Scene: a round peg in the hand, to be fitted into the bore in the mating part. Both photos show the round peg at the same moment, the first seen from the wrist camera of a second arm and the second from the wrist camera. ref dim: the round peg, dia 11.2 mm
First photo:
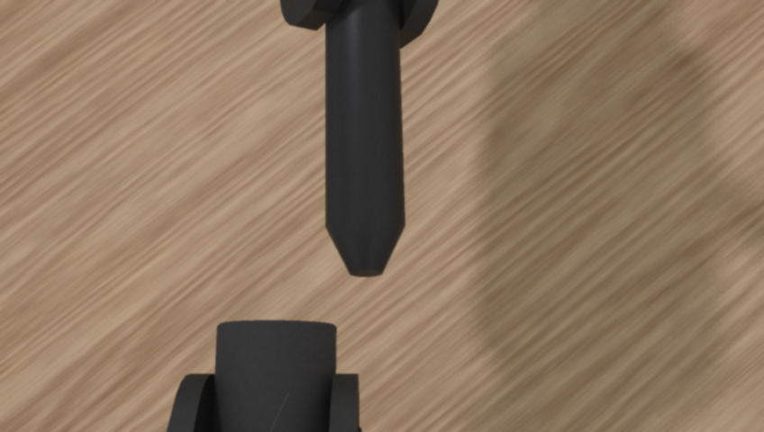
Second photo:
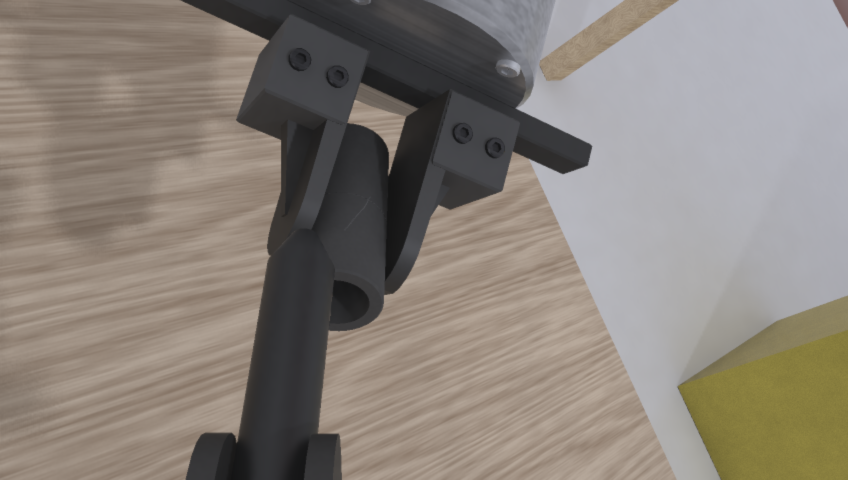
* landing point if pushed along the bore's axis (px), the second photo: (308, 214)
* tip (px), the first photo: (366, 273)
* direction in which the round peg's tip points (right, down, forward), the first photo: [0.02, 0.96, -0.29]
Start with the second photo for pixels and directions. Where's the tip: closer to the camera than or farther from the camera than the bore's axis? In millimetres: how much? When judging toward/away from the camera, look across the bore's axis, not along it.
closer, 23 mm
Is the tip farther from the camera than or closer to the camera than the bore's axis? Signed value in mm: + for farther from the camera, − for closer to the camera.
-23
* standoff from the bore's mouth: 5 mm
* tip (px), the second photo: (305, 236)
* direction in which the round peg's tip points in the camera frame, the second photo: [0.02, -0.77, 0.64]
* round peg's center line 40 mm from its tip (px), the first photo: (362, 14)
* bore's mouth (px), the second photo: (335, 302)
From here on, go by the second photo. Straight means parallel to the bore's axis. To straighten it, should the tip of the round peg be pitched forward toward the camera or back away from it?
The tip should be pitched back away from the camera.
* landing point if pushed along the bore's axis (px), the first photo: (365, 313)
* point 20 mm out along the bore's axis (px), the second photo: (327, 389)
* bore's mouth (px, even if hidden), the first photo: (277, 324)
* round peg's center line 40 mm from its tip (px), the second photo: (275, 456)
